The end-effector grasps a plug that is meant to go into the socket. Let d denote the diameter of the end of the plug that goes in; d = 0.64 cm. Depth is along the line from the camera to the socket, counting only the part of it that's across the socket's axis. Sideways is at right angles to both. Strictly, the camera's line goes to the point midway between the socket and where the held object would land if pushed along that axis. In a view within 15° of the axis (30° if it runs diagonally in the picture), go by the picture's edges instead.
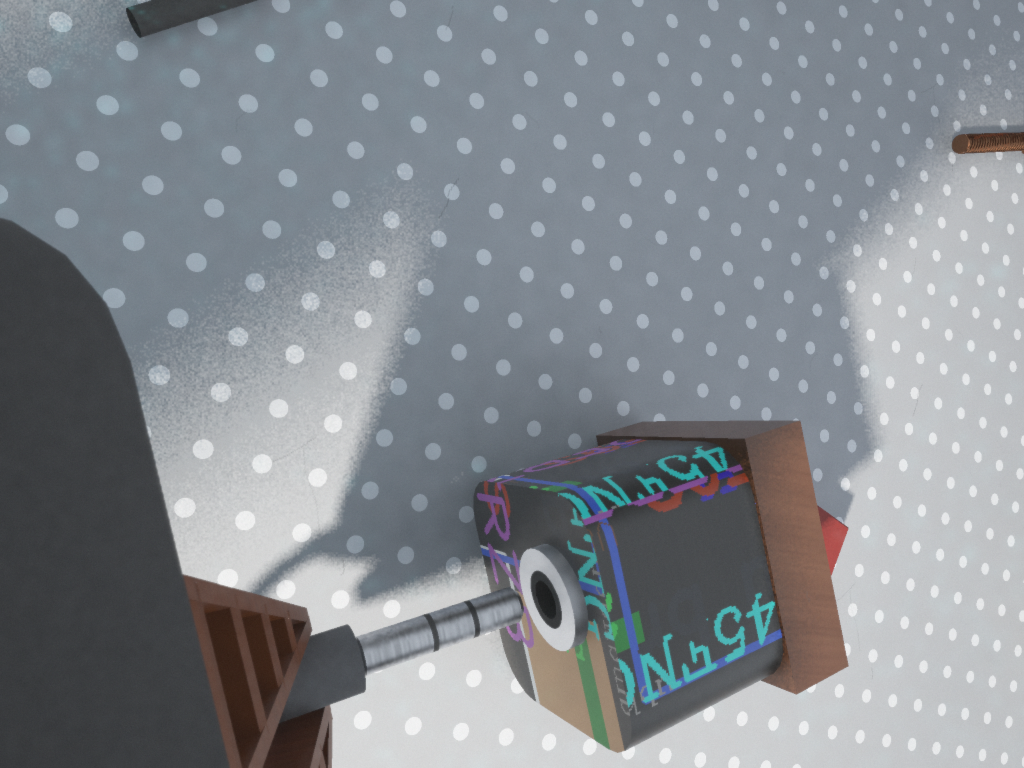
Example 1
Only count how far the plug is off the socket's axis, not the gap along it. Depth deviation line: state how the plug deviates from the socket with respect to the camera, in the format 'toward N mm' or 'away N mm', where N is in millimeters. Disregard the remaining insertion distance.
away 3.0 mm
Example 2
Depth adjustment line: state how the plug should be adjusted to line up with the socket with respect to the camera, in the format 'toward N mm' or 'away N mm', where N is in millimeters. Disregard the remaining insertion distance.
toward 3.0 mm
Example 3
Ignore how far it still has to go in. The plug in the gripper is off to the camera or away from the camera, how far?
Away from the camera, 3.0 mm.
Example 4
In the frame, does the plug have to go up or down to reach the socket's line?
It has to go down in the frame.
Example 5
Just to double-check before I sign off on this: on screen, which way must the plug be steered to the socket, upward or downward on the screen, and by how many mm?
Downward, 1.2 mm
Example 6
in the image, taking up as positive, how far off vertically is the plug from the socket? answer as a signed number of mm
+1.2 mm
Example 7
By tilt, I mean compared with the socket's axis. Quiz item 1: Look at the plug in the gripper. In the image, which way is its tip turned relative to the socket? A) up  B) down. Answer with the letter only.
B
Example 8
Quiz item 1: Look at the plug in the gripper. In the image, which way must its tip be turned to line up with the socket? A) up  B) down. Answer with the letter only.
A
